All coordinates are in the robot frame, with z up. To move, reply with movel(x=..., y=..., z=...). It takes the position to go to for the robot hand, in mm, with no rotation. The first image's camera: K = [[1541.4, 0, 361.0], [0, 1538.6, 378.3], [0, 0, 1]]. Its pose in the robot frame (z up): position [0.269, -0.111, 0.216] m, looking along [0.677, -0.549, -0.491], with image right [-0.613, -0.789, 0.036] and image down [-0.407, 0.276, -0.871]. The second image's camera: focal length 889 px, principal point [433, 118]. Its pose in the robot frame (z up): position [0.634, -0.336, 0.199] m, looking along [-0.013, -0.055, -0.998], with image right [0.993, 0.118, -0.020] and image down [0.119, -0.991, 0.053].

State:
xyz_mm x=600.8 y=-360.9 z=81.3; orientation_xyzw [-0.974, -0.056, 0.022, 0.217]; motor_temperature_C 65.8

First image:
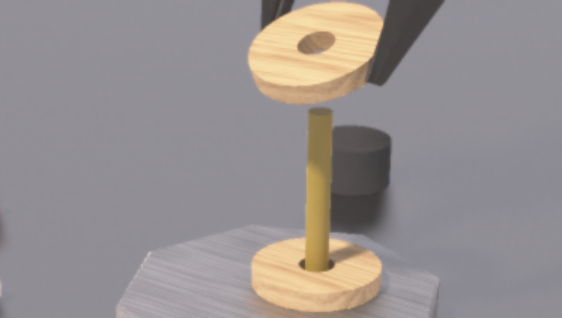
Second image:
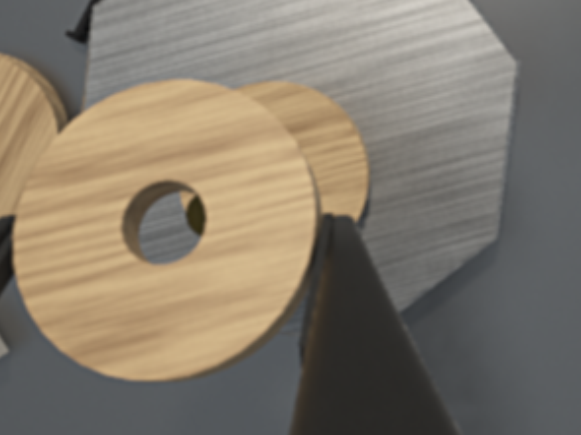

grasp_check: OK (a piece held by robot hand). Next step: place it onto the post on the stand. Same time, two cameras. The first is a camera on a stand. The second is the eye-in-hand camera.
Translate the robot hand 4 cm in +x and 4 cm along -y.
movel(x=640.8, y=-400.9, z=81.3)

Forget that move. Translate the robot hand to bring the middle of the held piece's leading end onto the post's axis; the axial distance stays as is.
movel(x=600.8, y=-360.9, z=81.3)

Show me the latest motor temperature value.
65.8 C
